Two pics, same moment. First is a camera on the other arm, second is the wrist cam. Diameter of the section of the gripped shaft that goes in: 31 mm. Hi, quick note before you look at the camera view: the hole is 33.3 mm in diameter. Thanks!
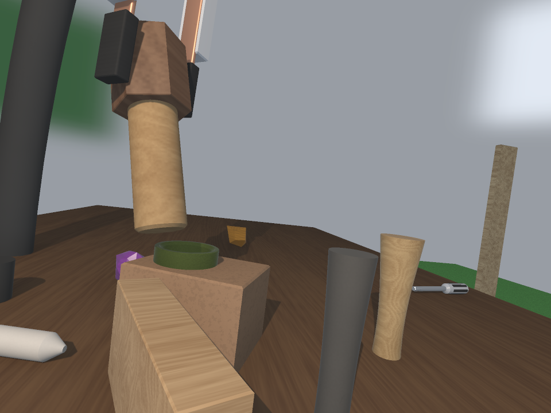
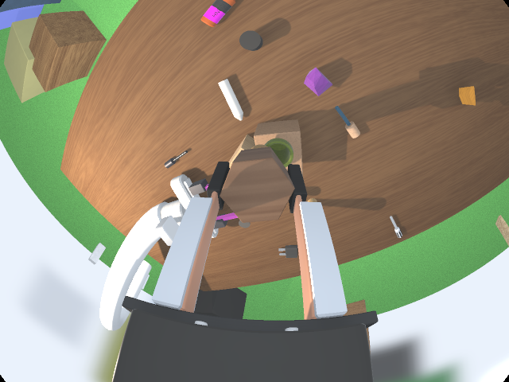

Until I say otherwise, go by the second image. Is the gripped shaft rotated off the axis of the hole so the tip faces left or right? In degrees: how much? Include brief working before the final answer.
Tip at [260, 156]
50 mm back along its center line: [259, 164]
If it were straight, that would be at [255, 178]
The difference has a component of 2.4 px right
At about 0.95 px/mm, that's 2.4 / 0.95 = 2.5 mm
Its rear end leans asin(2.5 / 50) = 3° that way, so its tip points left
Answer: left, 3°
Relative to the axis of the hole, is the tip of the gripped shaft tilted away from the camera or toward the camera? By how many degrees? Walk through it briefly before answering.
If it were straight, the gripped shaft would be seen about 29° from end-on
It's seen about 10° from end-on
Its rear end leans 29 - 10 = 19° toward the camera, so its tip points away from the camera
Answer: away, 19°
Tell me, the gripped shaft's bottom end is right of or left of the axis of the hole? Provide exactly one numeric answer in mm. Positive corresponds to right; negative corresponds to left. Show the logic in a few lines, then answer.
Tip at [260, 156], hole at [277, 155]
Gap along the axis ≈ 11.8 mm
Pushed straight in, it lands at [261, 152]
Its miss has a component of 16.7 px left
Scale that way ≈ 0.75 px/mm
Offset = 16.7 / 0.75 = 22.3 mm
Answer: -22.3
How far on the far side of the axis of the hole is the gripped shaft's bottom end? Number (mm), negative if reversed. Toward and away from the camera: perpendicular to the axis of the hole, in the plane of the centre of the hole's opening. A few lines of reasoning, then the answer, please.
The second image: tip at [260, 156], hole at [277, 155]
The first image: tip at [161, 230], hole at [187, 246]
Let g be the gap along the axis, d the offset away from the second image's camera, and s the offset to the right in the second image
s ≈ -22.2 mm
In the second image it looks 2.1 mm out along the axis: 0.47 g + 0.88 d + 0.08 s = 2.1
In the first image it looks 8.7 mm out along the axis: 0.98 g - 0.13 d + 0.14 s = 8.7
Solving: g = 11.8 mm, d = -1.9 mm
Answer: -1.9
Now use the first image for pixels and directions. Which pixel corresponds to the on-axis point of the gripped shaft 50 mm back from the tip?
[156, 153]
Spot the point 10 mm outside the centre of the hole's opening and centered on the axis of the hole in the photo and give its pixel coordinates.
[189, 232]
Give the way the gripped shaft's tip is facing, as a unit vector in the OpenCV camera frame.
[0.13, 0.98, -0.16]
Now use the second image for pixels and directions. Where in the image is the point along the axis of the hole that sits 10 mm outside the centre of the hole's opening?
[277, 159]
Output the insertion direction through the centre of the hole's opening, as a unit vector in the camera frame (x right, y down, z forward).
[0.13, -0.62, 0.78]
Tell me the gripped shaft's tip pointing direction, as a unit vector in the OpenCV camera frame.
[0.05, -0.35, 0.94]
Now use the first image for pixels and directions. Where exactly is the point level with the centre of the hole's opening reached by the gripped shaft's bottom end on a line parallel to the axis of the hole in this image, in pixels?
[159, 249]
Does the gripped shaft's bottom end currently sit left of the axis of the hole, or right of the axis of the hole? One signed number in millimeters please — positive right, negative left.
-17.2
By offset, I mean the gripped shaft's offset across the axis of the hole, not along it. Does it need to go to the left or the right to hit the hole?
right
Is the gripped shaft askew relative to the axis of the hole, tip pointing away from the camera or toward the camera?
toward
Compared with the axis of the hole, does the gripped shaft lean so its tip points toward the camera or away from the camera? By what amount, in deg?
toward, 15°
